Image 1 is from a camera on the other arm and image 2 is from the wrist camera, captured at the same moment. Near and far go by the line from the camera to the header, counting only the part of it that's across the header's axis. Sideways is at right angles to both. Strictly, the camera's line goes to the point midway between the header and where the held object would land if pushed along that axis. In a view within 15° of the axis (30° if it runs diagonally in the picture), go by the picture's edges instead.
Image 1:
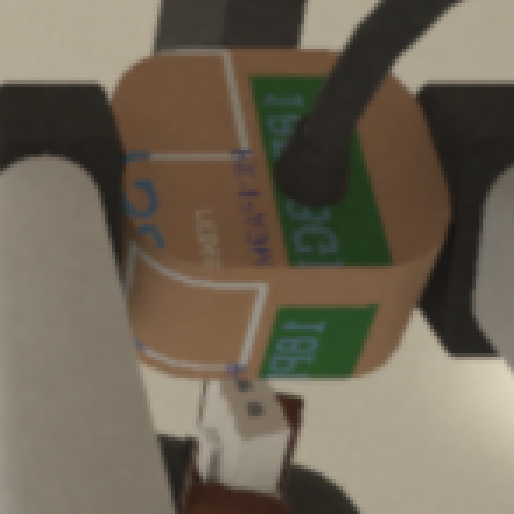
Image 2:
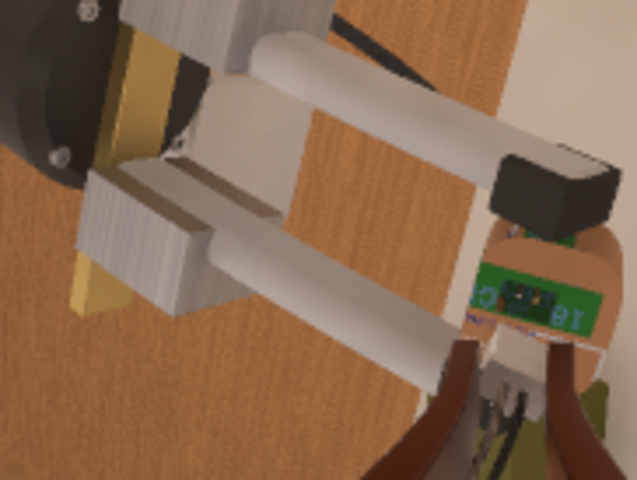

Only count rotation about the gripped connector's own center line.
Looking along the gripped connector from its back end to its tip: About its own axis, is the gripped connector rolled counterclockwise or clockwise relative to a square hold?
Clockwise
